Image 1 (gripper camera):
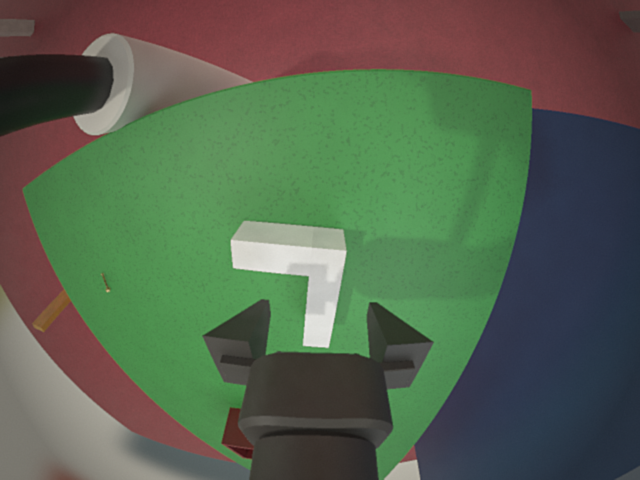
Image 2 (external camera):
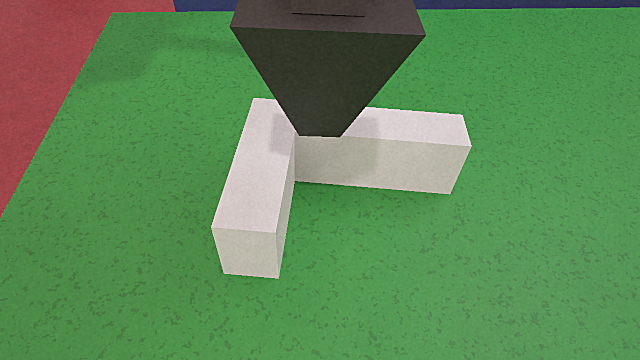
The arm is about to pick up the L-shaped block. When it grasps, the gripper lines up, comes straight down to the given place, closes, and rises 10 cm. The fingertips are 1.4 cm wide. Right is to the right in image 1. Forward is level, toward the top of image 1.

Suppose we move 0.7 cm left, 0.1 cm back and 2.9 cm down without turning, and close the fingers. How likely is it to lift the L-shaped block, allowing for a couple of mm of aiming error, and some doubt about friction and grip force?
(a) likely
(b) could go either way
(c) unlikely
a
